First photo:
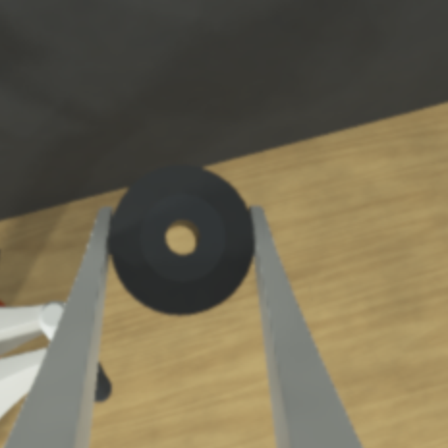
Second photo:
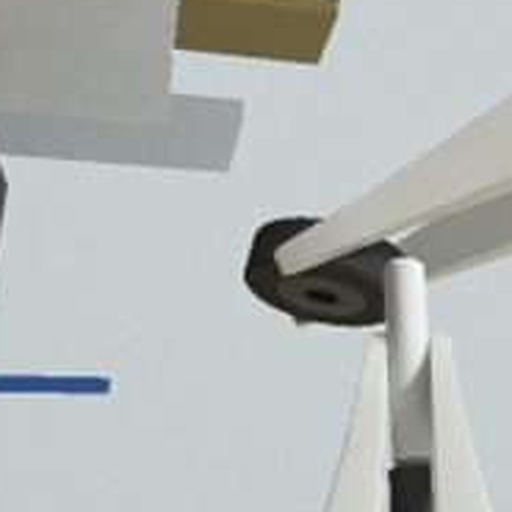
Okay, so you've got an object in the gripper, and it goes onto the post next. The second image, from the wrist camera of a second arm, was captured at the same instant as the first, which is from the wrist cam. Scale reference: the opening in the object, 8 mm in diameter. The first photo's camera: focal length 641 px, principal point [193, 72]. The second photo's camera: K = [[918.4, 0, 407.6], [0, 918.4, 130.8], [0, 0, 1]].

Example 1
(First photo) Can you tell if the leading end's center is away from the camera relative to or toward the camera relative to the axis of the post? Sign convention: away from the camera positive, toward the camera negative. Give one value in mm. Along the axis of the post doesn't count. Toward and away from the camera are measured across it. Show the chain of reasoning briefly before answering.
The first photo: leading end at [179, 242], post at [52, 315]
The second photo: leading end at [321, 296], post at [402, 263]
Let g be the gap along the axis, d the offset away from the first photo's camera, and s the offset to the right in the first photo
s ≈ 34.3 mm
In the first photo it looks -4.1 mm out along the axis: 0.3 g + 0.9 d - 0.32 s = -4.1
In the second photo it looks -6.1 mm out along the axis: 0.94 g + 0.12 d - 0.31 s = -6.1
Solving: g = 4.0 mm, d = 6.3 mm
=> +6.3
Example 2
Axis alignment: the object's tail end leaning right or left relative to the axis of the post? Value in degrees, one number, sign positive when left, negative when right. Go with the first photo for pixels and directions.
-1
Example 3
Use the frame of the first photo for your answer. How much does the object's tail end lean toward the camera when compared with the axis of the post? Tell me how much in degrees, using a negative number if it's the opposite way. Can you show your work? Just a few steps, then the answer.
Leading end at [179, 242]
10 mm back along its center line: [183, 236]
If it were straight, that would be at [179, 227]
The difference has a component of 9.6 px toward the camera
At about 4.04 px/mm, that's 9.6 / 4.04 = 2.4 mm
Its tail end leans asin(2.4 / 10) = 14° that way, so its leading end points away from the camera
=> +14
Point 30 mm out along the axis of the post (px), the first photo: [28, 276]
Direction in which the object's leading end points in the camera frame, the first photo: [-0.10, 0.37, 0.92]
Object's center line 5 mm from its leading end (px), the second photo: [326, 275]
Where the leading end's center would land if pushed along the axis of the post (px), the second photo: [321, 315]
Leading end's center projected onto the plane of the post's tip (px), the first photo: [179, 247]
